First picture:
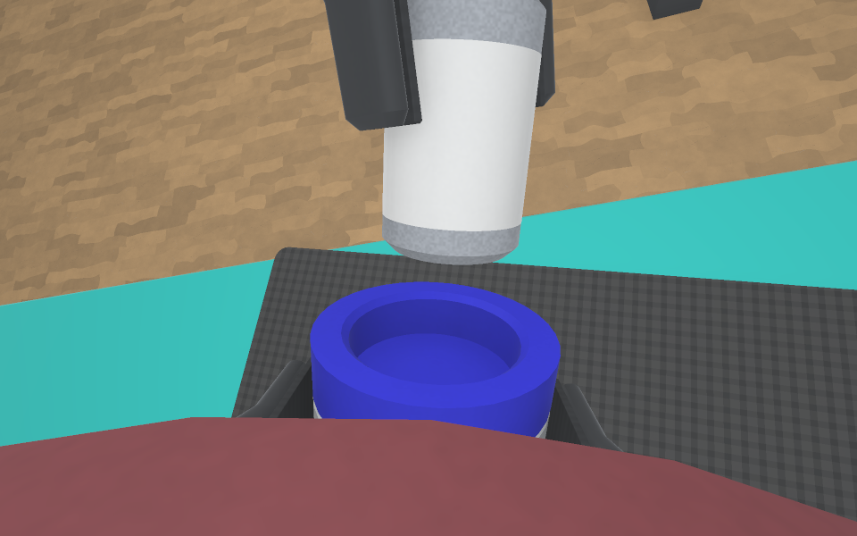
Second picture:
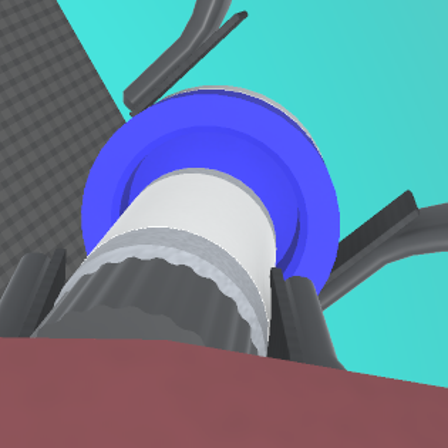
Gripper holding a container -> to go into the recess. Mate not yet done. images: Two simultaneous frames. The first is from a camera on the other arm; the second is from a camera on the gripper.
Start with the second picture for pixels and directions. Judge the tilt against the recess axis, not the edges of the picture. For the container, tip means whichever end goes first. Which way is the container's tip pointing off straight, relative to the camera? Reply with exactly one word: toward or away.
toward
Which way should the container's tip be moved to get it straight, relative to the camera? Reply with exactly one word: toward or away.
away
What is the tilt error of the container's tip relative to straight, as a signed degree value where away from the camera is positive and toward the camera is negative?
-2.8°
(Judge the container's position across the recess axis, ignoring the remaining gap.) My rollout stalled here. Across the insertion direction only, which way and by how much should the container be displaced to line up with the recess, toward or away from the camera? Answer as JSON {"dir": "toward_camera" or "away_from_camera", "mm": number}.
{"dir": "away_from_camera", "mm": 2.6}
